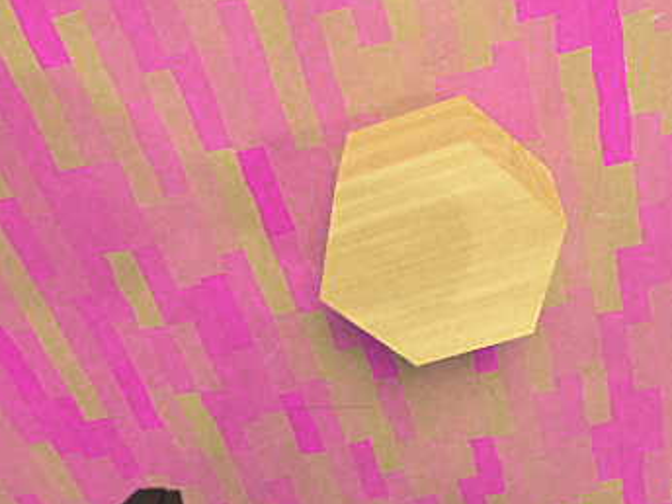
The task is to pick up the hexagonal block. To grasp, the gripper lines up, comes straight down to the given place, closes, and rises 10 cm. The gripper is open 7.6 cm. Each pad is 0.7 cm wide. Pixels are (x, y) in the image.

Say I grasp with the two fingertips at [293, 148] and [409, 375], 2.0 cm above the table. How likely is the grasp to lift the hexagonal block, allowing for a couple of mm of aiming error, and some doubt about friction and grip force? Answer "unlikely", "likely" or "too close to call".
unlikely
